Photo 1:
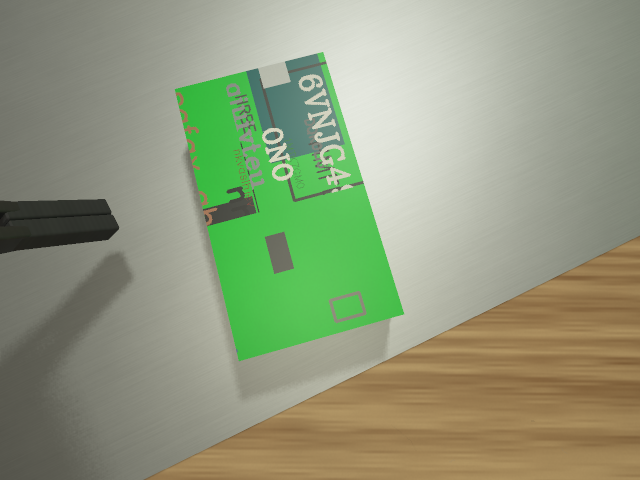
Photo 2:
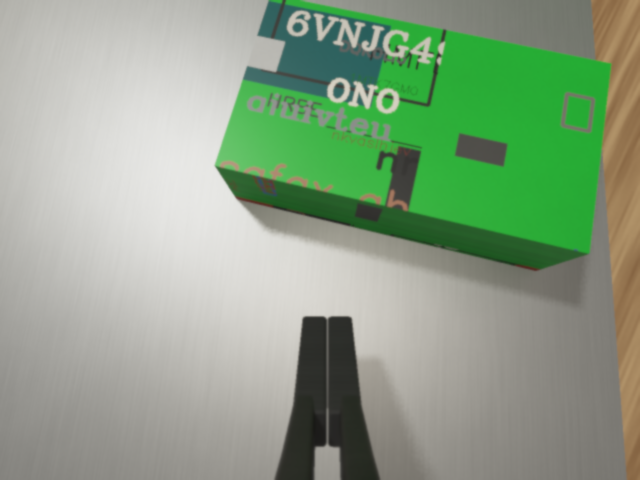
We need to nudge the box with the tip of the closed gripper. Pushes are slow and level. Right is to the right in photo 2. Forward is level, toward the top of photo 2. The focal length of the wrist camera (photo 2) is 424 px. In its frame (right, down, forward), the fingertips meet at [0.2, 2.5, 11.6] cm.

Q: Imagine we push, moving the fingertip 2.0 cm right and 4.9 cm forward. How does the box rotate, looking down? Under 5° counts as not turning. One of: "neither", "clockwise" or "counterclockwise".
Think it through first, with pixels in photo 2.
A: The push goes from [327, 330] to [392, 162].
In photo 2, it goes mostly up.
The center of mass is at [407, 137]. Projected to the push's height, it's at [413, 121].
The push's line passes through the center of mass.
Pushing up, through the center of mass, slides it with almost no turn.
Answer: neither

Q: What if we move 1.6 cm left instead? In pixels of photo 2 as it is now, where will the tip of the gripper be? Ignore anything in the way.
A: [270, 330]

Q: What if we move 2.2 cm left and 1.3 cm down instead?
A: [253, 330]

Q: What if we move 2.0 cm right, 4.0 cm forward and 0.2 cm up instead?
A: [397, 188]
